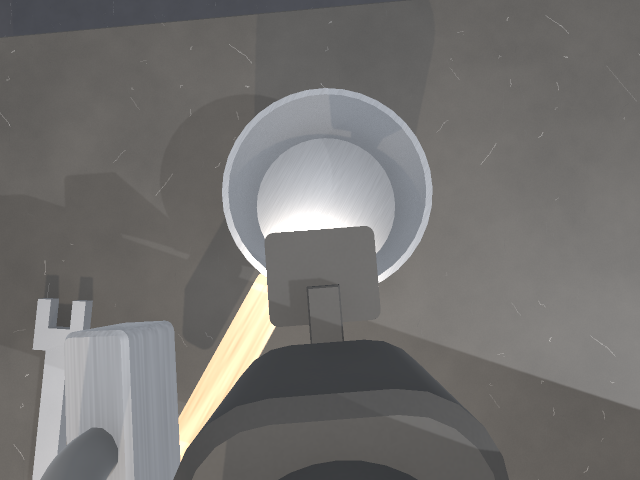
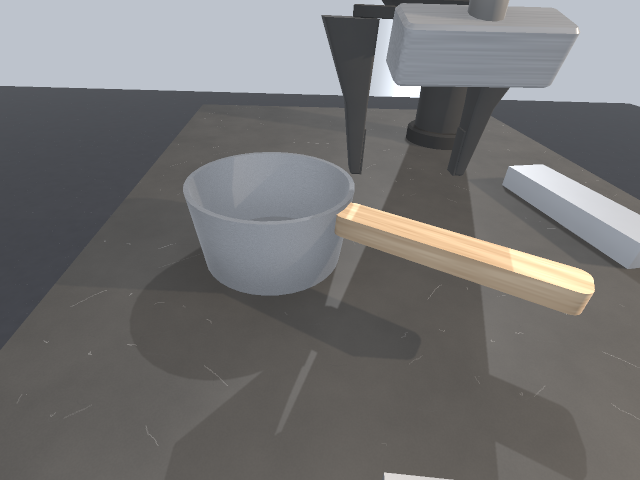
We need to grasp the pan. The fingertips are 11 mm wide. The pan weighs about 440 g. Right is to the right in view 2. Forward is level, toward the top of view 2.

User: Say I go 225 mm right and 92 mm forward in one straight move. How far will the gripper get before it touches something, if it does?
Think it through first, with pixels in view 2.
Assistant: Path of the gripper's tip: [405, 172] to [631, 141]
Height above the table: 71 mm to 71 mm
Nothing is in the way.
Answer: All the way
